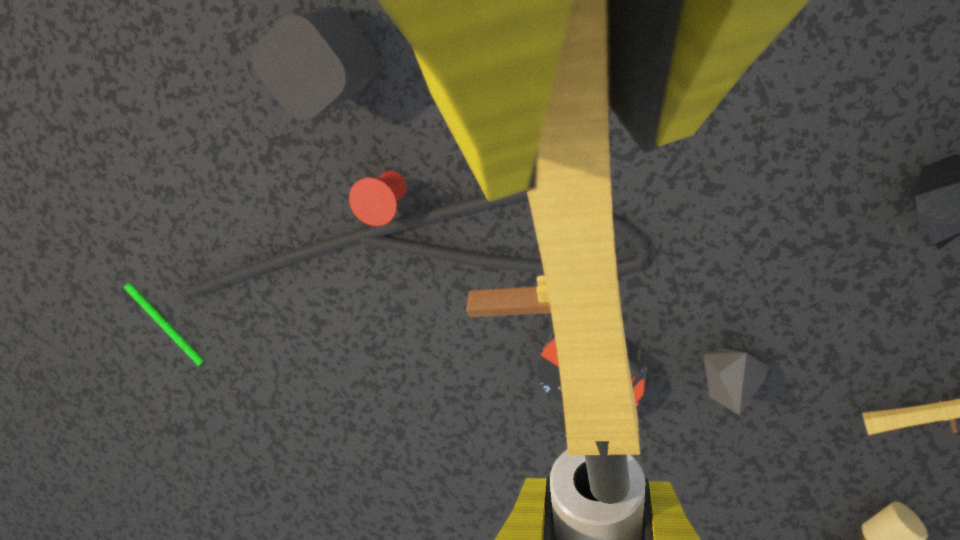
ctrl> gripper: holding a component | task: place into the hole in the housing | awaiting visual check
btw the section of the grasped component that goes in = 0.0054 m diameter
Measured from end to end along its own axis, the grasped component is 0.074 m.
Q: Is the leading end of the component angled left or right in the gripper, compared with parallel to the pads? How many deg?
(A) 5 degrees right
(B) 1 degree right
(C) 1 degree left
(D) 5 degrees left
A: A
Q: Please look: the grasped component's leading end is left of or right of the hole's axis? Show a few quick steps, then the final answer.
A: Leading end at [609, 486], hole at [597, 479]
Gap along the axis ≈ 0.4 mm
Pushed straight in, it lands at [609, 487]
Its miss has a component of 12.8 px right
Scale that way ≈ 7.39 px/mm
Offset = 12.8 / 7.39 = 1.7 mm
So: right
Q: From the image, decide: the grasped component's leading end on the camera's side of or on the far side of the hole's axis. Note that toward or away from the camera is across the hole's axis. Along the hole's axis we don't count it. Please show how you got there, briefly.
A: Leading end at [609, 486], hole at [597, 479]
Gap along the axis ≈ 0.4 mm
Pushed straight in, it lands at [609, 487]
Its miss has a component of 7.6 px towards the camera
Scale that way ≈ 6.53 px/mm
Offset = 7.6 / 6.53 = 1.2 mm
So: camera's side
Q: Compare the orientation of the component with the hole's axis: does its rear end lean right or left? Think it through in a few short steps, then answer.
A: Leading end at [609, 486]
50 mm back along its center line: [574, 215]
If it were straight, that would be at [611, 198]
The difference has a component of 37.5 px left
At about 11.21 px/mm, that's 37.5 / 11.21 = 3.3 mm
Its rear end leans asin(3.3 / 50) = 4° that way, so its leading end points right
So: left
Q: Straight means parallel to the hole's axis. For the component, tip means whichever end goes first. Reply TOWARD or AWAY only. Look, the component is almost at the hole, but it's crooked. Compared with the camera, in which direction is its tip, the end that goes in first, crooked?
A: AWAY
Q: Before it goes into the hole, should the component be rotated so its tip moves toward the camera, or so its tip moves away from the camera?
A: It should be rotated so its tip moves toward the camera.
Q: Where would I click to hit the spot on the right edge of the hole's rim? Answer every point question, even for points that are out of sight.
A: [619, 480]
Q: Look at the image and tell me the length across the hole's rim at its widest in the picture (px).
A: 45 px
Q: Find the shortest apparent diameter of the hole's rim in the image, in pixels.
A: 39 px
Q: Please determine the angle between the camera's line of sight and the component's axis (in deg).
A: 28 degrees
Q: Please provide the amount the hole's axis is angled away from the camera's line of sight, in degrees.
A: 31 degrees
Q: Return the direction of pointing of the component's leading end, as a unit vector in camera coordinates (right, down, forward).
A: [0.18, 0.69, 0.70]
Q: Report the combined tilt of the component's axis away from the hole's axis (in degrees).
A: 5 degrees
